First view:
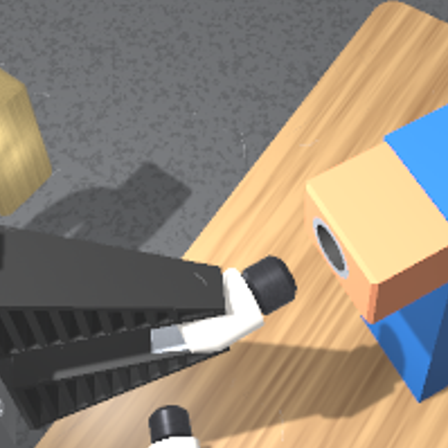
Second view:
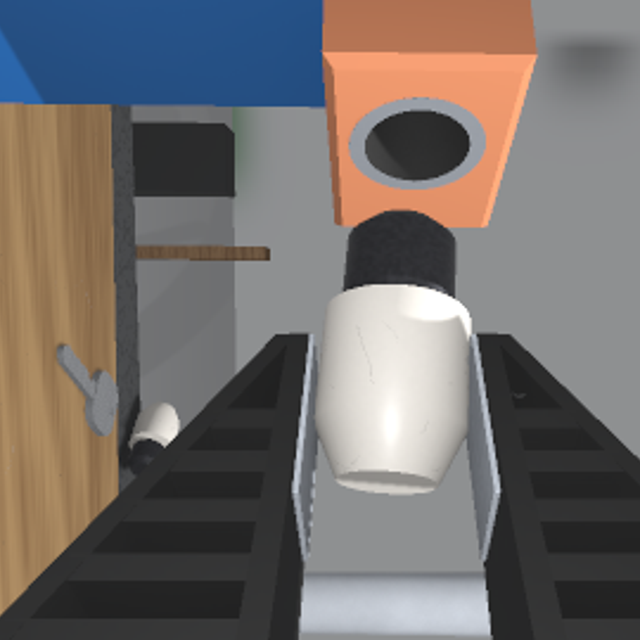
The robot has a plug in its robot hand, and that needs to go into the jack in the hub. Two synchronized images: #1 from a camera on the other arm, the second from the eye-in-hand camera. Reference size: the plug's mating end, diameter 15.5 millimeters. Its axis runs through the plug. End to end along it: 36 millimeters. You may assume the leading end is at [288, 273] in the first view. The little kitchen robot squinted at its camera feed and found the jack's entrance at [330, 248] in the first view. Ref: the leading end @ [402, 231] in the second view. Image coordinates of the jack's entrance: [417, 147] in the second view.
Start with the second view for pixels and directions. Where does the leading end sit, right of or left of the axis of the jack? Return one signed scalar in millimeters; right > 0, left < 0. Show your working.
Leading end at [402, 231], jack at [417, 147]
Gap along the axis ≈ 15.1 mm
Pushed straight in, it lands at [401, 147]
Its miss has a component of 15.7 px left
Scale that way ≈ 6.58 px/mm
Offset = 15.7 / 6.58 = 2.4 mm
=> -2.4
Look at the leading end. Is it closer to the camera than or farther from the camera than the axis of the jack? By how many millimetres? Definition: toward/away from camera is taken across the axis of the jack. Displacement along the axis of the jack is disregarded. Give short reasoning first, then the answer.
The second view: leading end at [402, 231], jack at [417, 147]
The first view: leading end at [288, 273], jack at [330, 248]
Let g be the gap along the axis, d the offset away from the second view's camera, and s the offset to the right in the second view
s ≈ -2.4 mm
In the second view it looks 11.4 mm out along the axis: 0.77 g + 0.64 d + 0.01 s = 11.4
In the first view it looks 15.1 mm out along the axis: 0.96 g - 0.13 d - 0.24 s = 15.1
Solving: g = 15.1 mm, d = -0.3 mm
=> Closer, 0.3 mm
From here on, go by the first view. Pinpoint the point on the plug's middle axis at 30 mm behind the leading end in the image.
[201, 322]
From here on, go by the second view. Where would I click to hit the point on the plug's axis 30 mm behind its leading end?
[390, 433]
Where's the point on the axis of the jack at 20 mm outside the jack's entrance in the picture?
[420, 261]
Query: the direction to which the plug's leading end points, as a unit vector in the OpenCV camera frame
[0.07, -0.92, 0.39]
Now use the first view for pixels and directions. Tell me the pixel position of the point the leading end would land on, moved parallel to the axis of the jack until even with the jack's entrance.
[330, 251]
